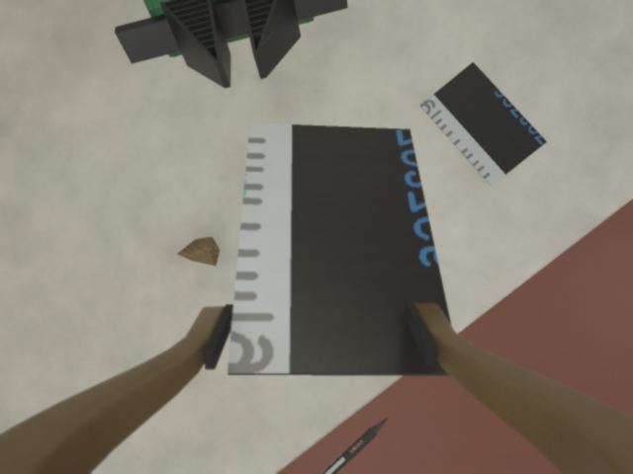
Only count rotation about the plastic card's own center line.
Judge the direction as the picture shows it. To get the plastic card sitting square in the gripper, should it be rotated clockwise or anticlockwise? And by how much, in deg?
anticlockwise, 5 degrees
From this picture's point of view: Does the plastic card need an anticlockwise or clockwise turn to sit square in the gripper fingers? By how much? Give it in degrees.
anticlockwise, 5 degrees
